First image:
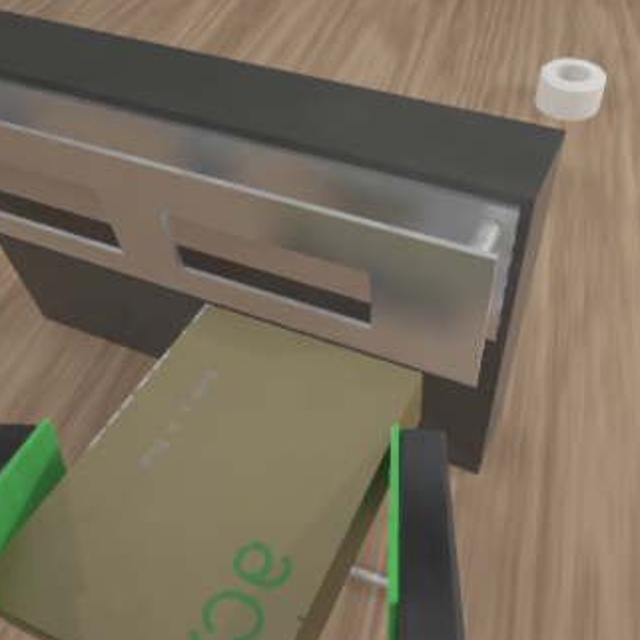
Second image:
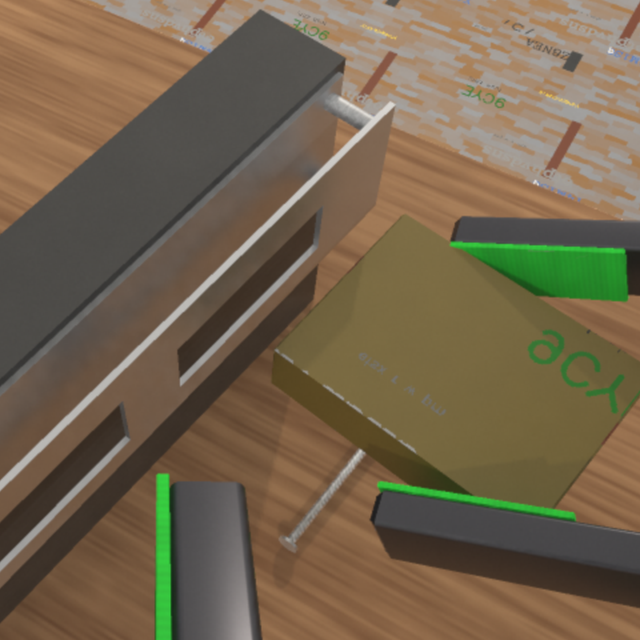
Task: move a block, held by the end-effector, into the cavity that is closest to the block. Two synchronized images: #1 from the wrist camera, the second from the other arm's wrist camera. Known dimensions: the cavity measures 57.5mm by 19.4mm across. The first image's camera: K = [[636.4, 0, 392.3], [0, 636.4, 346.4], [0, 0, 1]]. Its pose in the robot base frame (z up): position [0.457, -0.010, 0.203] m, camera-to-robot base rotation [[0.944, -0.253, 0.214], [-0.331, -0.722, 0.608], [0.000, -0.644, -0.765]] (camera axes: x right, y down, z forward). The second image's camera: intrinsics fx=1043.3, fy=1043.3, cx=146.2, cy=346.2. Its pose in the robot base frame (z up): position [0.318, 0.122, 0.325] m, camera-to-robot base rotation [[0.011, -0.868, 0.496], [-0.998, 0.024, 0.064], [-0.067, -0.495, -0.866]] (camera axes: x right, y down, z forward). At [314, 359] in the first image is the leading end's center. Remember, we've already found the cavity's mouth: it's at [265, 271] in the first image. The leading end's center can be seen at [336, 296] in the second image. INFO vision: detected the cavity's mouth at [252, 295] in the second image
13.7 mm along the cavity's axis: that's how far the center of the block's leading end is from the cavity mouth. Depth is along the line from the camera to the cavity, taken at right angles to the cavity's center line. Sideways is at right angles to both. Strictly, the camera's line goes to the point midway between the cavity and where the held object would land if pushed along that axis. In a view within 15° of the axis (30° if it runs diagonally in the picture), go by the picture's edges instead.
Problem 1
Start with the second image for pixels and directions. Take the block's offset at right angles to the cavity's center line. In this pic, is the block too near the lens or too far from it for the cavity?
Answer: Too far
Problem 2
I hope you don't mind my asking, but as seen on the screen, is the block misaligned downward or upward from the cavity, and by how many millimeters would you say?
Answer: Upward, 12.5 mm
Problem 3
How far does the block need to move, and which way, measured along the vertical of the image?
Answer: 12.5 mm toward the bottom
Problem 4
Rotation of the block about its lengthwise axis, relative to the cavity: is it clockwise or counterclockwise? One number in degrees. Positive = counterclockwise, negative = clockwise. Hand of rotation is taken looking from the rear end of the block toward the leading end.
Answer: 0
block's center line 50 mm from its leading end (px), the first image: [198, 543]
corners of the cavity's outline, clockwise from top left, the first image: [159, 212], [369, 273], [371, 330], [179, 269]
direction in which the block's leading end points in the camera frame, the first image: [0.38, -0.71, 0.59]
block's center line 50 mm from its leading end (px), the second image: [495, 405]
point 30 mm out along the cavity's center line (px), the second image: [344, 360]
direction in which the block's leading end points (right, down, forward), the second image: [-0.74, -0.57, 0.37]
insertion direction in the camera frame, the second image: [-0.73, -0.56, 0.38]
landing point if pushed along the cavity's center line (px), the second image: [297, 269]
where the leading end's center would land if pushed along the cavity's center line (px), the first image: [338, 321]
